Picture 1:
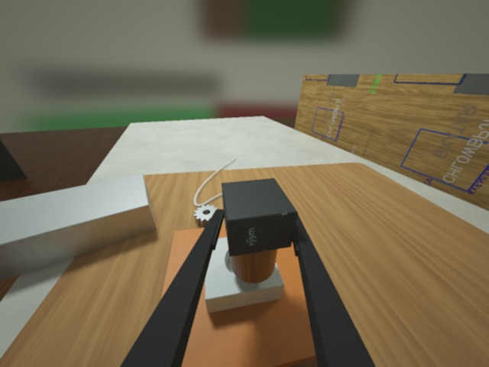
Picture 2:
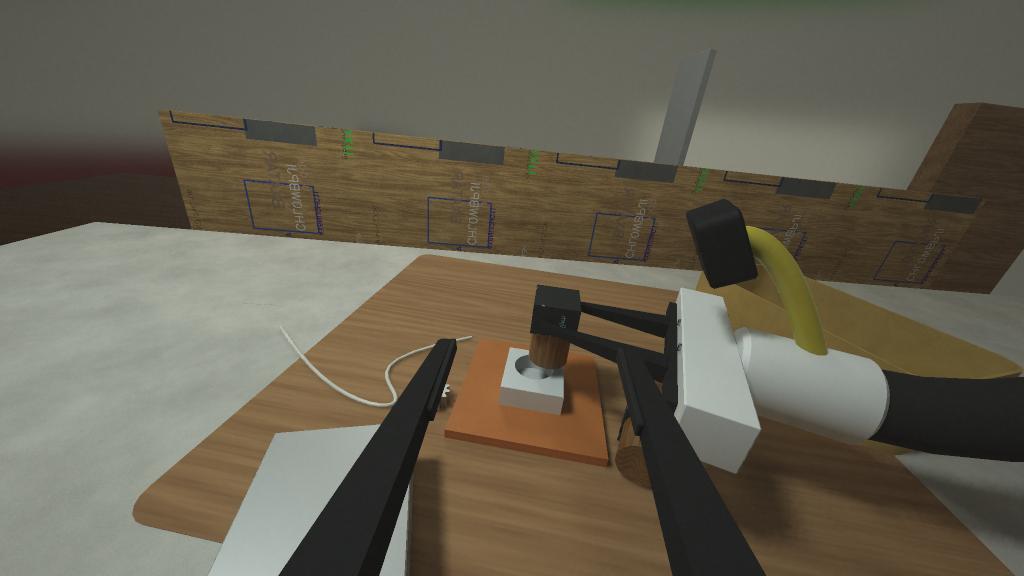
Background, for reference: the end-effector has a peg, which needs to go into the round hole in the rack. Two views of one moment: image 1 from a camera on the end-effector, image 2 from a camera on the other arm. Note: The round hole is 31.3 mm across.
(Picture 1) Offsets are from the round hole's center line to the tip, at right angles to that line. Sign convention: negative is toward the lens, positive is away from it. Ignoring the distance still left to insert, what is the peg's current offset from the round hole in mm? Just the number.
-8.4
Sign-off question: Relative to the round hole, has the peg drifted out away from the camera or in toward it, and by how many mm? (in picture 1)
In toward the camera, 8.4 mm
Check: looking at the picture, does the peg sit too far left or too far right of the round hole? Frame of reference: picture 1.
Too far right
